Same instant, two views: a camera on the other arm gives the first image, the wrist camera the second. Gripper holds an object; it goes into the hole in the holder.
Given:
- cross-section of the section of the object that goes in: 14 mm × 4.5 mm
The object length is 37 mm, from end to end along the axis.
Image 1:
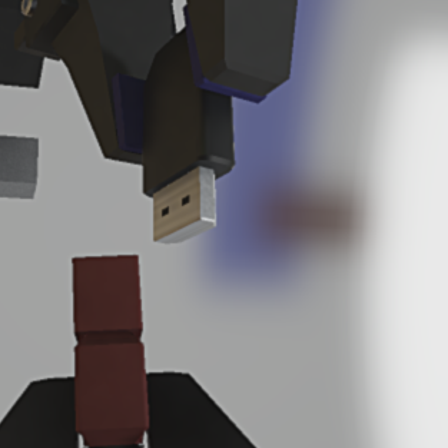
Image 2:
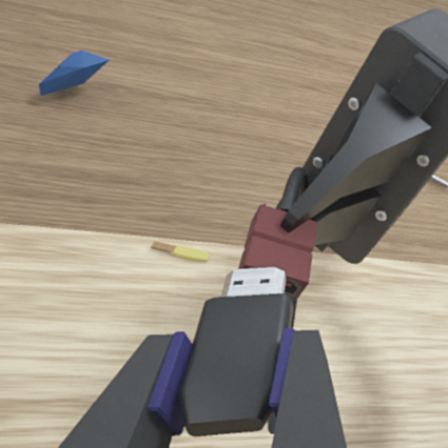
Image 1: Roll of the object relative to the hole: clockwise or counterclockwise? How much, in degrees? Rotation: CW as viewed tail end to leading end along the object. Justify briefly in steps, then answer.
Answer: Across its leading end, its midline runs from [175, 230] to [198, 235]
Matched to the hole, that would run from [173, 232] to [200, 233]
So it's rolled about 28° counterclockwise
Answer: counterclockwise, 28°

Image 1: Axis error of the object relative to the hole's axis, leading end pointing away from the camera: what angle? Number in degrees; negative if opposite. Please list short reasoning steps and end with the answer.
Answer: Leading end at [186, 233]
30 mm back along its center line: [184, 74]
If it were straight, that would be at [172, 75]
The difference has a component of 0.6 px closer to the camera
At about 3.1 px/mm, that's 0.6 / 3.1 = 0.2 mm
Its tail end leans asin(0.2 / 30) = 0° that way
Answer: 0

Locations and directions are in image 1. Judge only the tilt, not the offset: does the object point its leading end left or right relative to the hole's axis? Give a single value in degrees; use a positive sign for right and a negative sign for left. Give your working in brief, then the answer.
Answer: Leading end at [186, 233]
30 mm back along its center line: [184, 74]
If it were straight, that would be at [172, 75]
The difference has a component of 11.9 px right
At about 5.59 px/mm, that's 11.9 / 5.59 = 2.1 mm
Its tail end leans asin(2.1 / 30) = 4° that way, so its leading end points left
Answer: -4

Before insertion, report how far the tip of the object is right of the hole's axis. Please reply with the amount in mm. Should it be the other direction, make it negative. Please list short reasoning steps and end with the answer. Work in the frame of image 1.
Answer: Leading end at [186, 233], hole at [106, 274]
Gap along the axis ≈ 8.4 mm
Pushed straight in, it lands at [191, 283]
Its miss has a component of 84.4 px right
Scale that way ≈ 6.52 px/mm
Offset = 84.4 / 6.52 = 12.9 mm
Answer: 12.9

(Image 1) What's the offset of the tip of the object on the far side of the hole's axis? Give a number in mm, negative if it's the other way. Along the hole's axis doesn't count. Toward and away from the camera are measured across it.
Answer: 8.5

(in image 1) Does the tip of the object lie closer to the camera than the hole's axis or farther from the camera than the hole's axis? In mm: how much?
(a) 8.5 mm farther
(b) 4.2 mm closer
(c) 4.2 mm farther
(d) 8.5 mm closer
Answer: a
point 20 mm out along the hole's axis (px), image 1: [100, 151]
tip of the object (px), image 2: [255, 273]
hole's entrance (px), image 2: [272, 282]
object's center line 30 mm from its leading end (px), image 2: [231, 393]
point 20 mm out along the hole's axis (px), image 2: [258, 350]
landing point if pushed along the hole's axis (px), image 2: [262, 246]

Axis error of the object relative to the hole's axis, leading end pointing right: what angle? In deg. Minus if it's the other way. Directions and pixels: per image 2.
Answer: -1

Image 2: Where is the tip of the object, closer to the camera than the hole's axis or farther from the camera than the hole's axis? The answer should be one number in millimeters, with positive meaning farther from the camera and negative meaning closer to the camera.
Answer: -14.8
